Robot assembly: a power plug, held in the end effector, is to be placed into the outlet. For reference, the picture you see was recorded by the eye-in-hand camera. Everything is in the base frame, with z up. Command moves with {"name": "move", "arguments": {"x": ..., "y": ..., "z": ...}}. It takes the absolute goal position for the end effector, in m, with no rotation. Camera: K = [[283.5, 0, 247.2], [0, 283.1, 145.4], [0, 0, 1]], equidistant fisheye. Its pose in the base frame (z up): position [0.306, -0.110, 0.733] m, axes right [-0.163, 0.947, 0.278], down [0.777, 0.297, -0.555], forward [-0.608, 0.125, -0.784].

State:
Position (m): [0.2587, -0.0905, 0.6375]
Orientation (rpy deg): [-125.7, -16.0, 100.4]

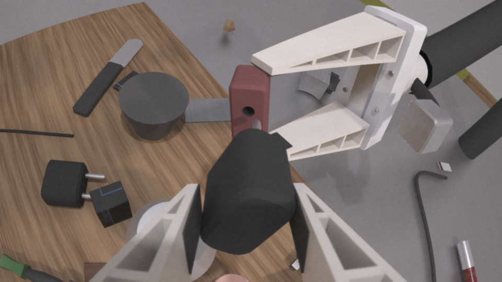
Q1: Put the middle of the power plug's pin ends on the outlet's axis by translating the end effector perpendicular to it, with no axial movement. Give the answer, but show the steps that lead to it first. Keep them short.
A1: Now at [0.2587, -0.0905, 0.6375]
Move by [0.0000, 0.0005, 0.0001]
x: 0.2587 + 0.0000 = 0.2587
y: -0.0905 + 0.0005 = -0.0900
z: 0.6375 + 0.0001 = 0.6376
Answer: {"name": "move", "arguments": {"x": 0.2587, "y": -0.0900, "z": 0.6376}}
